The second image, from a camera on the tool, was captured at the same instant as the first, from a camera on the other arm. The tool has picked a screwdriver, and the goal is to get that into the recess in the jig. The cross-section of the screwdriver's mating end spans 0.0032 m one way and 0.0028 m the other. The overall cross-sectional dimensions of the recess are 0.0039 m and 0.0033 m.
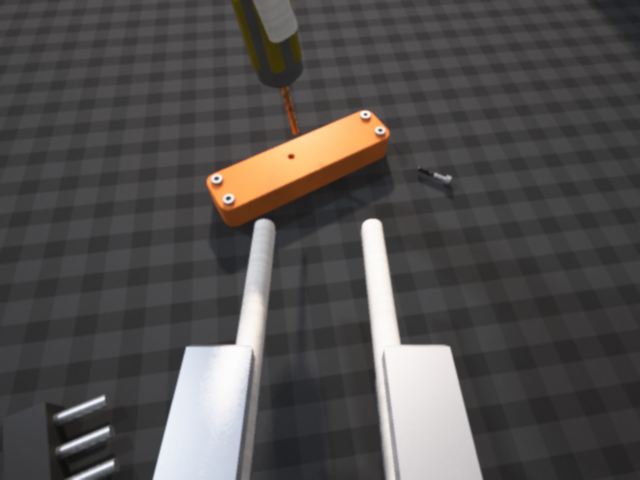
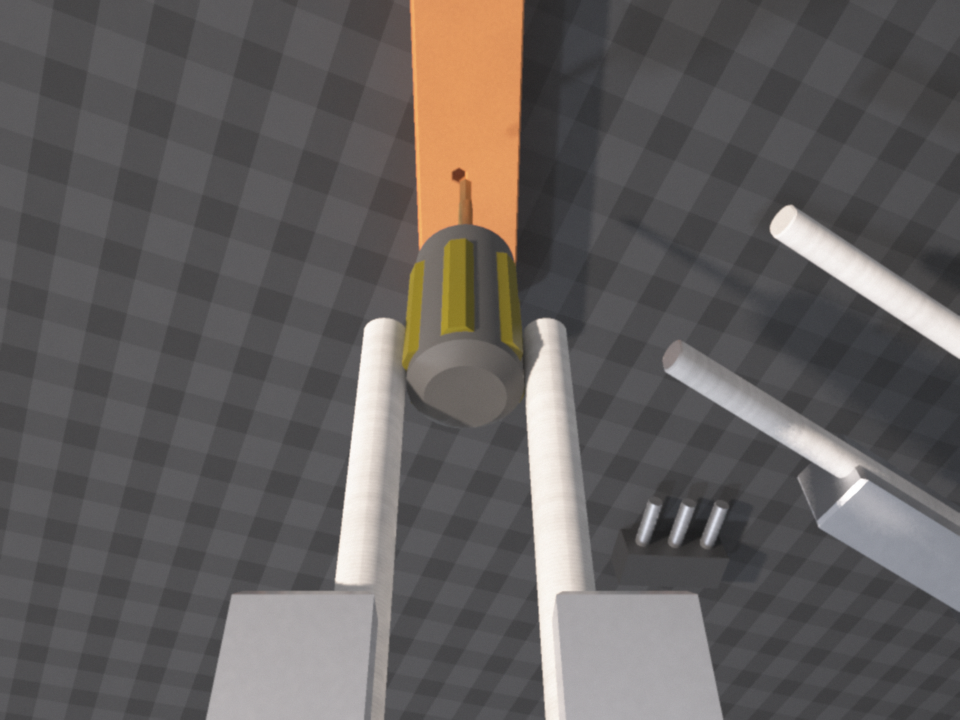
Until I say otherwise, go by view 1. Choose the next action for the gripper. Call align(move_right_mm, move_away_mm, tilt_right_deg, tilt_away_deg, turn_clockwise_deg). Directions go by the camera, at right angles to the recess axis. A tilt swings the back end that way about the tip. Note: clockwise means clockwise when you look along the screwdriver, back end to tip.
align(-3.2, -1.3, 8, -1, 0)
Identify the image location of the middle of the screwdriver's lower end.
(296, 132)
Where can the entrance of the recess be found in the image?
(291, 156)
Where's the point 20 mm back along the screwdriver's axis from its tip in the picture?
(287, 100)
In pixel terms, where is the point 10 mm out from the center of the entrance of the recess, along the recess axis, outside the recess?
(290, 143)
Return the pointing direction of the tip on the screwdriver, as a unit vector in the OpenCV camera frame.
[0.14, 0.50, 0.85]
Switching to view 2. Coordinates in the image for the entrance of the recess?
(459, 175)
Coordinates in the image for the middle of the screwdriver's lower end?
(465, 184)
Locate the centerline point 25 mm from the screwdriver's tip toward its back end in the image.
(465, 240)
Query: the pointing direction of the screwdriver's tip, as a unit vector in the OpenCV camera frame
[0.00, -0.63, 0.77]
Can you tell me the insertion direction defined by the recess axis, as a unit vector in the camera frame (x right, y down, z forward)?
[-0.09, -0.53, 0.84]
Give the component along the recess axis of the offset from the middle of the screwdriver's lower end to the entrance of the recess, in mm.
15.5
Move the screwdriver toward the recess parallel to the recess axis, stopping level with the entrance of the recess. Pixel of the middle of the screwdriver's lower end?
(460, 162)
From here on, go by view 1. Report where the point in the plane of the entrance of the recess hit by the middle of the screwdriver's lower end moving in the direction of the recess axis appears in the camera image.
(297, 154)
